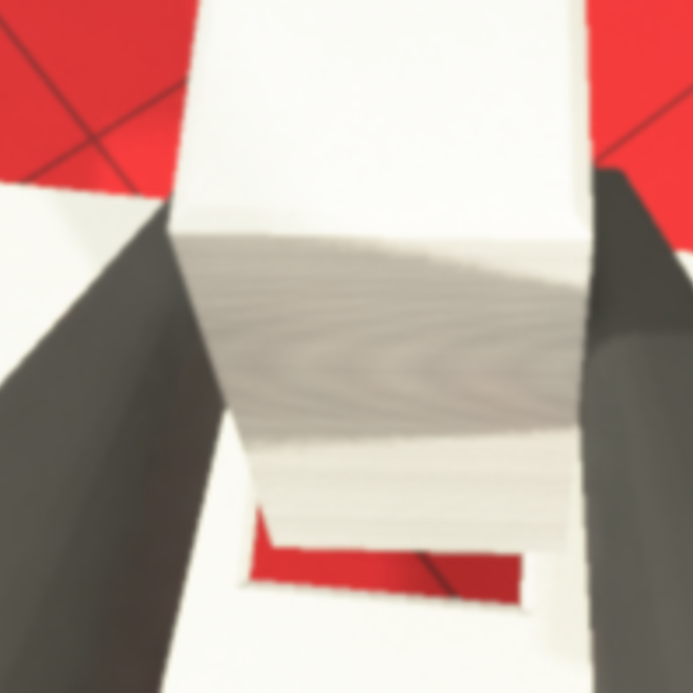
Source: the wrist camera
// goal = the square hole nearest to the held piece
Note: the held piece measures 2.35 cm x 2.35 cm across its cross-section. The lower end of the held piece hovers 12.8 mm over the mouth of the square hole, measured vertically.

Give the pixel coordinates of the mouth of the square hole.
(396,452)
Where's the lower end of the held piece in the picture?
(424,411)
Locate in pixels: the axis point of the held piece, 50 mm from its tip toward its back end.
(394,111)
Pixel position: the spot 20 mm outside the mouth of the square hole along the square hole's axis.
(415,366)
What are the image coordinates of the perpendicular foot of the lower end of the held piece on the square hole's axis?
(407,399)
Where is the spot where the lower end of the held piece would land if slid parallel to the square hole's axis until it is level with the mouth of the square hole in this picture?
(411,464)
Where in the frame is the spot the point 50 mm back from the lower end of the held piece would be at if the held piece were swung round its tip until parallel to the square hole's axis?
(497,114)
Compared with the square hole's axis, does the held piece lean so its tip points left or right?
right
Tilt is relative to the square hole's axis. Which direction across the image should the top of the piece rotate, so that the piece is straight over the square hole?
Right
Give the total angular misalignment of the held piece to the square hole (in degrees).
7°
